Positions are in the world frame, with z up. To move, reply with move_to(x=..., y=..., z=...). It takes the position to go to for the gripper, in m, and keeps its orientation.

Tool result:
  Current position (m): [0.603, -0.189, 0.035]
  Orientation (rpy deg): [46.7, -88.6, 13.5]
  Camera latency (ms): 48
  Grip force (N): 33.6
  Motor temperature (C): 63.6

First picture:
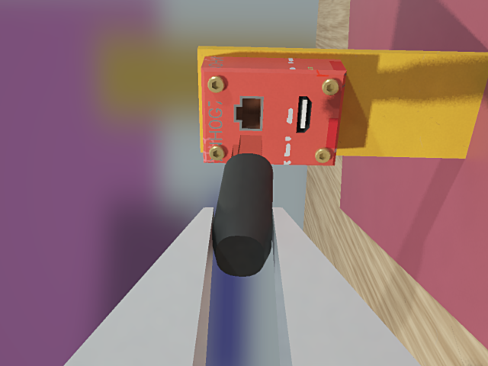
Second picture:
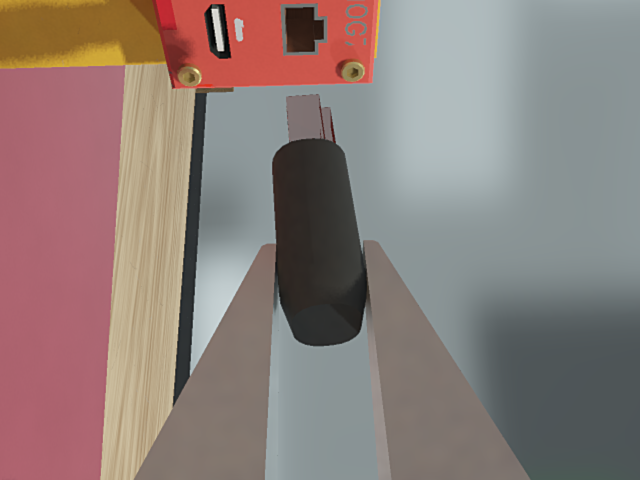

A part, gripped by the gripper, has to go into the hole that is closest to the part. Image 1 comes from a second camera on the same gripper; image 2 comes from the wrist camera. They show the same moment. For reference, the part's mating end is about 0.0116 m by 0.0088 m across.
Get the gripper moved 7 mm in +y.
move_to(x=0.603, y=-0.182, z=0.035)
